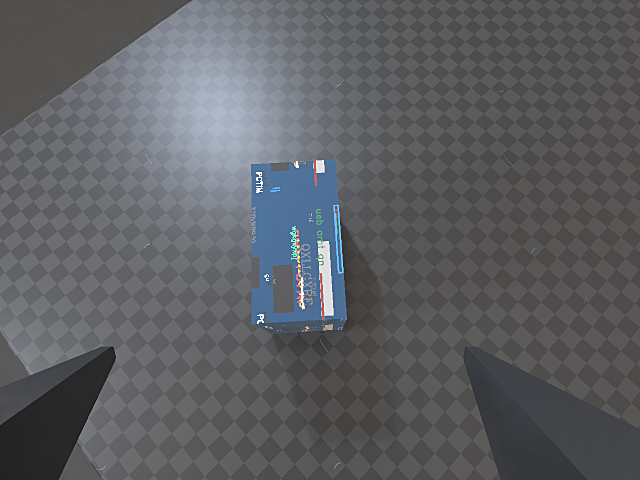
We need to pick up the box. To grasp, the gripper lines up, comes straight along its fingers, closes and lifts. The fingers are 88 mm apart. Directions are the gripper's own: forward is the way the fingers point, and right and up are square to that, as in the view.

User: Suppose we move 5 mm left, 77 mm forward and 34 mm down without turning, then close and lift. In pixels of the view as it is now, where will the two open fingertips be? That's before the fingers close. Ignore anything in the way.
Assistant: (200, 303) and (390, 303)

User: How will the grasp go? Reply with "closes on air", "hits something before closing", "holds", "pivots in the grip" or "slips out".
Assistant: holds

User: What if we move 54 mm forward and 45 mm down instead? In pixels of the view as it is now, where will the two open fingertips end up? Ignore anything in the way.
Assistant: (200, 355) and (408, 355)
